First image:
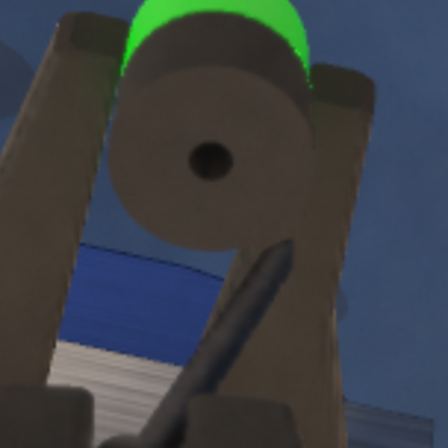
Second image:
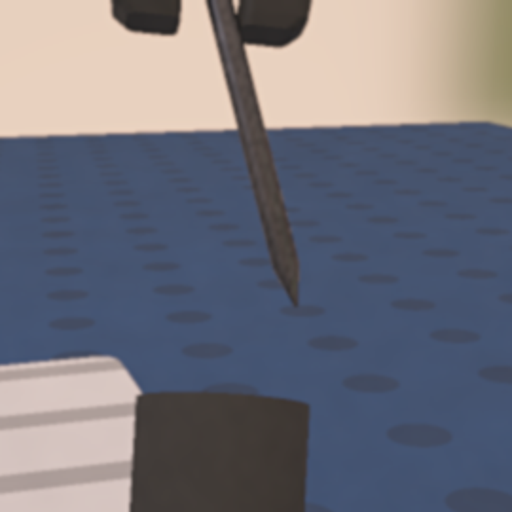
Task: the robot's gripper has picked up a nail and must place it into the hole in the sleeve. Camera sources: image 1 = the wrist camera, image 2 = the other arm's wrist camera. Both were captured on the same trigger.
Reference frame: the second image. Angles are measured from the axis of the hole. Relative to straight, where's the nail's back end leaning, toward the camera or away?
It's leaning toward the camera.
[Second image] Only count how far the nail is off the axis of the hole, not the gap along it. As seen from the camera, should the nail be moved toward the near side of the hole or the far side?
far
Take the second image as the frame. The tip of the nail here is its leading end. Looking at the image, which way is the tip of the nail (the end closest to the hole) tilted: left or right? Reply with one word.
right
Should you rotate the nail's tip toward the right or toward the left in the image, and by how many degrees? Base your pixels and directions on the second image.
Toward the left, 17°
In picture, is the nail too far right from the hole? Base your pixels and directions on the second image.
Yes
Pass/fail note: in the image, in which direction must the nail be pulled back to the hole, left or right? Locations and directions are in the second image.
Left
